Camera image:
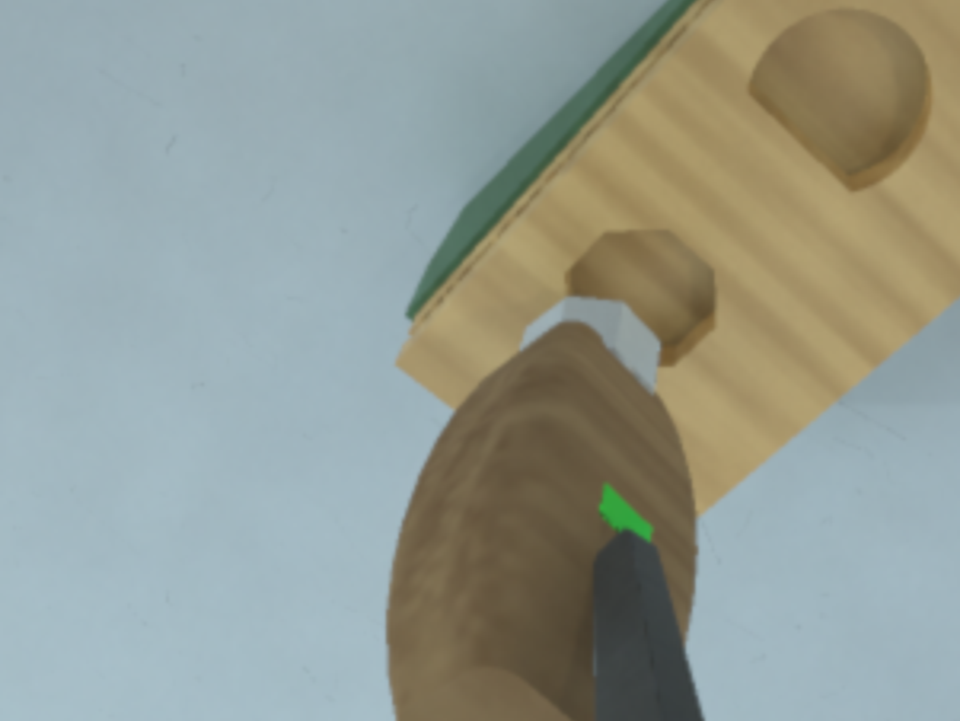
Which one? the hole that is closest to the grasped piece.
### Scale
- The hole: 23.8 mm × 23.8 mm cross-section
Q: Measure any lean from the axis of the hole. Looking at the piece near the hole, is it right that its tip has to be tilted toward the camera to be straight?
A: No
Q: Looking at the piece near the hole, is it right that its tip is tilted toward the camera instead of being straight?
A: Yes
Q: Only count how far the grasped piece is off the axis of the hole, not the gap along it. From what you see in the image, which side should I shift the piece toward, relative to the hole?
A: The right
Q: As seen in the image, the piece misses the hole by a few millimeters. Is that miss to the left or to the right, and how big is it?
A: To the left, 6 mm
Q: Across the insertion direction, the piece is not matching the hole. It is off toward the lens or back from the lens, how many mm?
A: Back from the lens, 5 mm.
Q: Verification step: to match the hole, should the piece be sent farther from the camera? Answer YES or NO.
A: NO
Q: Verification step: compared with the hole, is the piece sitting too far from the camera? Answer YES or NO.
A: YES
